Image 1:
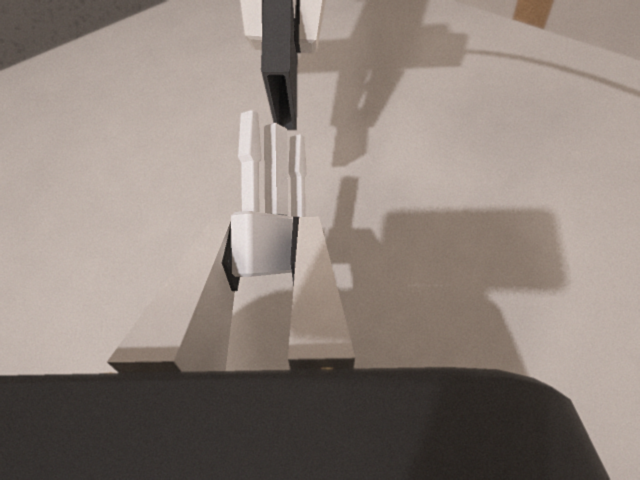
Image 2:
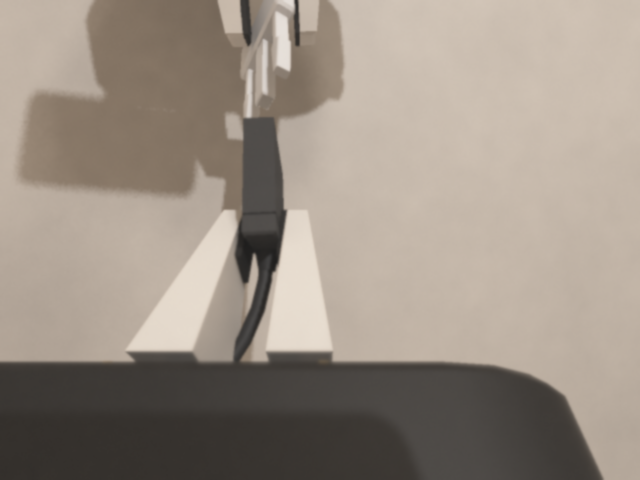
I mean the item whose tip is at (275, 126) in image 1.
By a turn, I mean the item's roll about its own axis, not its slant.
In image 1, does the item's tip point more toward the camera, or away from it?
away
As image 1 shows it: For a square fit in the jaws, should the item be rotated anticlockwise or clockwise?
clockwise
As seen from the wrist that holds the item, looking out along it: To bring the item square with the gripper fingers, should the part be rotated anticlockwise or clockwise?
clockwise
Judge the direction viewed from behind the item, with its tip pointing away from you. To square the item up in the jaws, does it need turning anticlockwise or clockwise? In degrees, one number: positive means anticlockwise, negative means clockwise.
-31
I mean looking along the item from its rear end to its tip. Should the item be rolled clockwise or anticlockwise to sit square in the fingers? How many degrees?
31° clockwise
